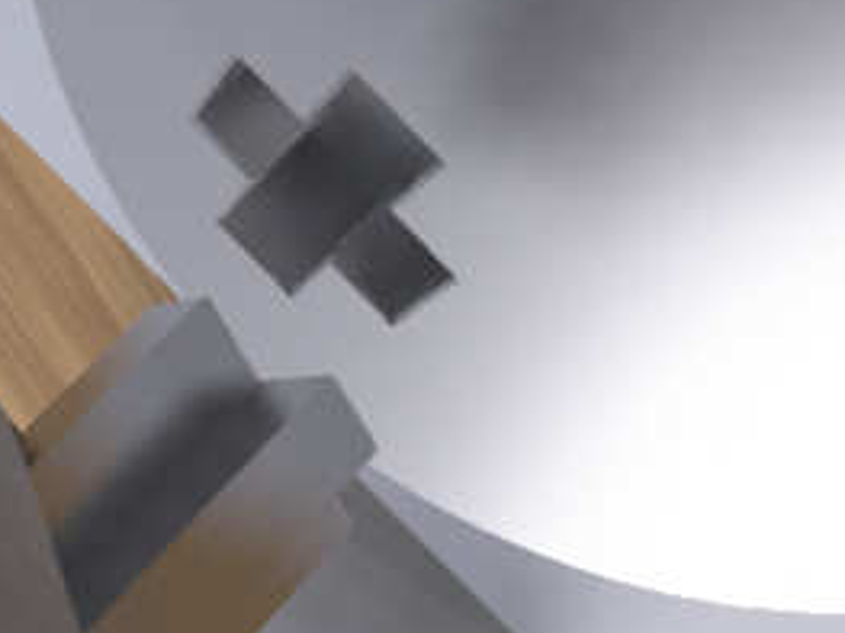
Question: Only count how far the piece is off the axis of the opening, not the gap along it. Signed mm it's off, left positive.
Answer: -10.2 mm
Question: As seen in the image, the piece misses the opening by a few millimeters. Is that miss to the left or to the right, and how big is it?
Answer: To the right, 10.2 mm
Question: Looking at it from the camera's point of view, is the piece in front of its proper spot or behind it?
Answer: front
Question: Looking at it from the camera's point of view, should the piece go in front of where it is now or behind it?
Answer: behind
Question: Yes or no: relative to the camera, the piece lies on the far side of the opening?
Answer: No
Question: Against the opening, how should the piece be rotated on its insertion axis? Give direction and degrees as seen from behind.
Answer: Anticlockwise 20°
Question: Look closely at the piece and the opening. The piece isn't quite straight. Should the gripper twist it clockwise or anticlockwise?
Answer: anticlockwise
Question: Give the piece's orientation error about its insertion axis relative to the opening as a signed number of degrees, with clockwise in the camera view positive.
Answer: 20°
